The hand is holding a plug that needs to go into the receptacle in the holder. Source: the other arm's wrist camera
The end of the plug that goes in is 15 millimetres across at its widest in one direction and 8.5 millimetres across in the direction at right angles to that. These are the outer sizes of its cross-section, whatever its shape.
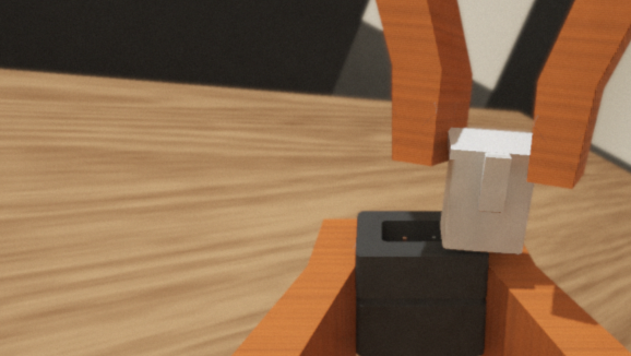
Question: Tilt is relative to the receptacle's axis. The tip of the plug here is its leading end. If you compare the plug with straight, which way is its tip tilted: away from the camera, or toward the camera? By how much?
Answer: Away from the camera, 6 degrees

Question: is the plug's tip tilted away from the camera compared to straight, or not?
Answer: yes

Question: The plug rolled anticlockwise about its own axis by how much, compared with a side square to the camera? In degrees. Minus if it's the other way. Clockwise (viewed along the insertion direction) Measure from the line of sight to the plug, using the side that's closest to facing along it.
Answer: 12

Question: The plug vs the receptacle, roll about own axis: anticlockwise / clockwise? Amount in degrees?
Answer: 1° clockwise

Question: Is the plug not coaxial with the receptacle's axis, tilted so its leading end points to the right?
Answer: No

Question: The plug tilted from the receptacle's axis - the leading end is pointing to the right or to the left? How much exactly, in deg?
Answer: 5° left

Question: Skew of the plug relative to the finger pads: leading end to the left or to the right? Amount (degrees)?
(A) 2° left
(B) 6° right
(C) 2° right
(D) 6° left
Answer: D

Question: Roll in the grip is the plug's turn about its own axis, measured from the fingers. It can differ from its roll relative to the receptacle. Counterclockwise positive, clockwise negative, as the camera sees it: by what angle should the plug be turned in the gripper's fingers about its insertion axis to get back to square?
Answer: -21°

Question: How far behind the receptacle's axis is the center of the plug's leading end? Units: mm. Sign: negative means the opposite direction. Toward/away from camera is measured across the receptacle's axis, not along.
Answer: -6

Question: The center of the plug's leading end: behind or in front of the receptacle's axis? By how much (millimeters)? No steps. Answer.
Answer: 6 mm in front

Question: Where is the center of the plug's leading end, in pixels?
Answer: (480, 239)

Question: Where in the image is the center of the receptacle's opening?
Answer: (419, 230)

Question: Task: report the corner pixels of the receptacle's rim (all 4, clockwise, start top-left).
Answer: (381, 220), (454, 220), (460, 241), (381, 241)

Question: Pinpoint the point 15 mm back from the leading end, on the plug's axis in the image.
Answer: (490, 170)

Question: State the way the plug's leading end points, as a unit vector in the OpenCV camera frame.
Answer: [-0.07, 0.93, 0.36]

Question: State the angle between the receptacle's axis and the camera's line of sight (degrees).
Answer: 63

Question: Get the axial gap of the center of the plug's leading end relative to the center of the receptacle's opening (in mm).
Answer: 2

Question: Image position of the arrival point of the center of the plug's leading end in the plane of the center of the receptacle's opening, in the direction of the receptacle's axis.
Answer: (479, 249)

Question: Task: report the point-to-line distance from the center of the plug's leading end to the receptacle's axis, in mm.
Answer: 13

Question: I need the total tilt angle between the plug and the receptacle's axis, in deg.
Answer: 8
